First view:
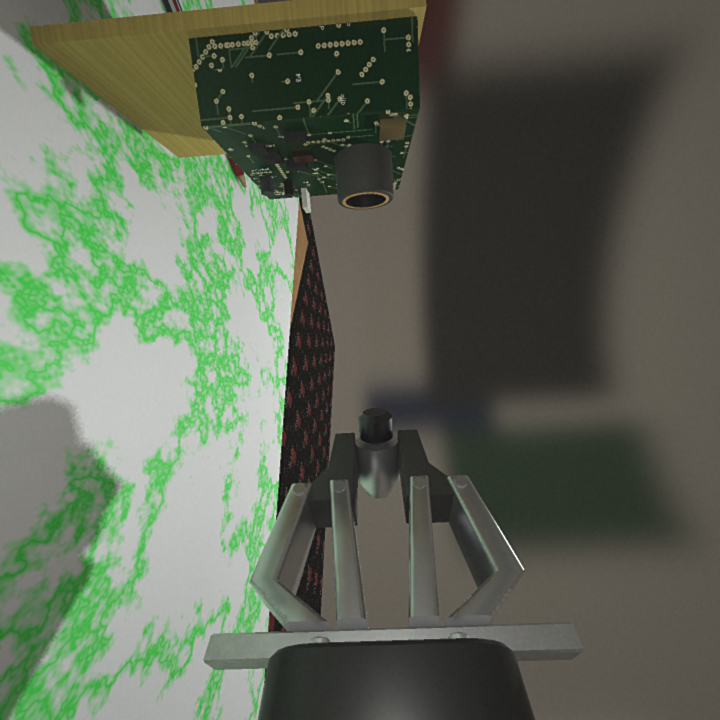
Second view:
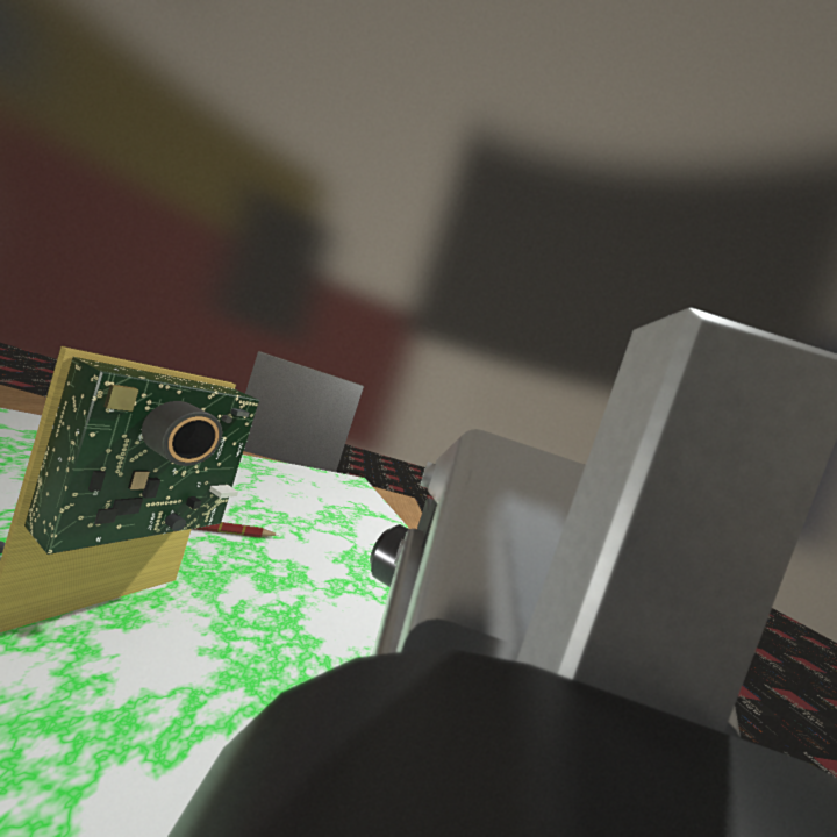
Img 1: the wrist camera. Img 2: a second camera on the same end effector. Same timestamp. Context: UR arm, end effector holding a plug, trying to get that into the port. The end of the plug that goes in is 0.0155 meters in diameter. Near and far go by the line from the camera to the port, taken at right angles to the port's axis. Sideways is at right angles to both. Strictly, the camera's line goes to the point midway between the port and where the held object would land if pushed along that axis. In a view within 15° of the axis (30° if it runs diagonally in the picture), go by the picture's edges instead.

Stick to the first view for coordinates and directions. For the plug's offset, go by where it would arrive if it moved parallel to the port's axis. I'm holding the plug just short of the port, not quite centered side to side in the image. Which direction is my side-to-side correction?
Rightward.
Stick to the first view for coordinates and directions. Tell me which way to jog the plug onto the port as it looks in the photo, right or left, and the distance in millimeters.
Right, 1.5 millimeters
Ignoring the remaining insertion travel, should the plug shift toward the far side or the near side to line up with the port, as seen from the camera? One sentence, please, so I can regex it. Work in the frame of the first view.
It should shift toward the near side.
